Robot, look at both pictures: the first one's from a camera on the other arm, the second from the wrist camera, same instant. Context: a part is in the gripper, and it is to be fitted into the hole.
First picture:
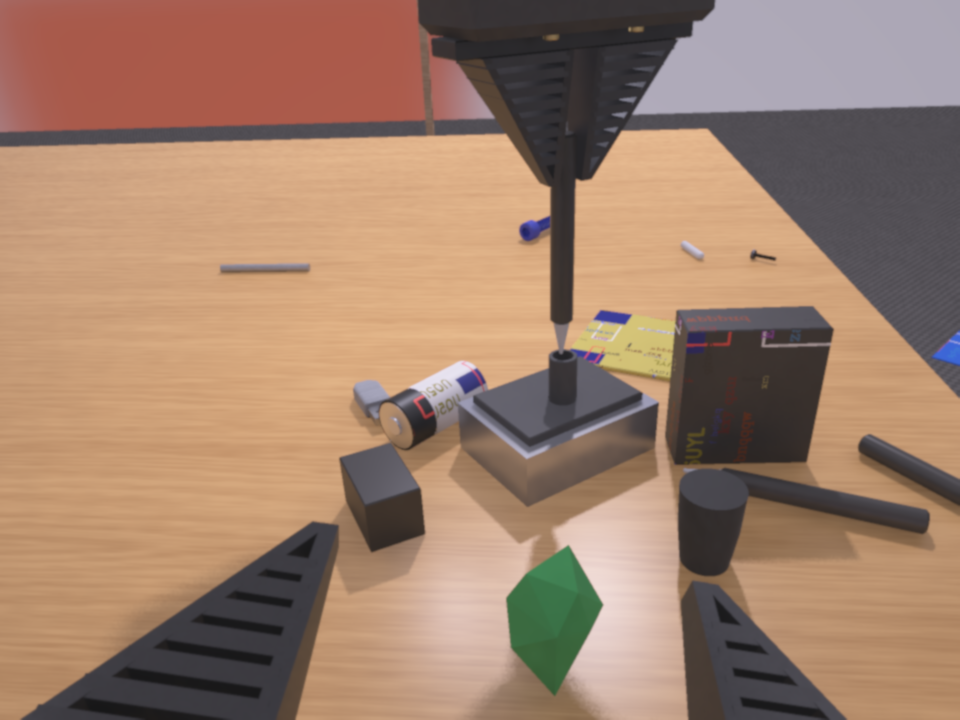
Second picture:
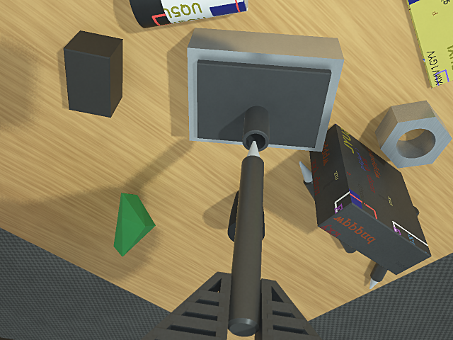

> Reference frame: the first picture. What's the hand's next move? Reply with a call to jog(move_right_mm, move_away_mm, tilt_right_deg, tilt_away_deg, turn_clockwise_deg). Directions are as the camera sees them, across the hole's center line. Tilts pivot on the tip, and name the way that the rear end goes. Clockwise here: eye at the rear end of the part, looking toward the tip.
jog(0.8, -0.1, 0, 0, 0)
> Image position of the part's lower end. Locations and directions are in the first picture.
(561,353)
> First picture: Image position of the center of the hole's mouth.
(563,355)
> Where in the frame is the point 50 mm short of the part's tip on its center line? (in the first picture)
(562,242)
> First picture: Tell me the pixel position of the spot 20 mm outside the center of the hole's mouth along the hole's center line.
(563,313)
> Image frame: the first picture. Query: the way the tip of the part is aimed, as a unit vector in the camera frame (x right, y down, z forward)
[0.04, 0.88, 0.47]
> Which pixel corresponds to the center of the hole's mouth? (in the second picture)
(255,141)
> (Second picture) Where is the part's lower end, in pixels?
(254,142)
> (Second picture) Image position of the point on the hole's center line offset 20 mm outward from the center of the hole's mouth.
(253,169)
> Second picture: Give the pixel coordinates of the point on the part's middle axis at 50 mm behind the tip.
(249,221)
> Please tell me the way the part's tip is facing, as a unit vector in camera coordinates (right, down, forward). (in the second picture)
[0.09, -0.64, 0.76]
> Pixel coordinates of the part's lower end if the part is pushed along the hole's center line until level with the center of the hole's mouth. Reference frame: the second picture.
(254,140)
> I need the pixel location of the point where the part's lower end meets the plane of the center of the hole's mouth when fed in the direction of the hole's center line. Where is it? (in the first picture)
(561,355)
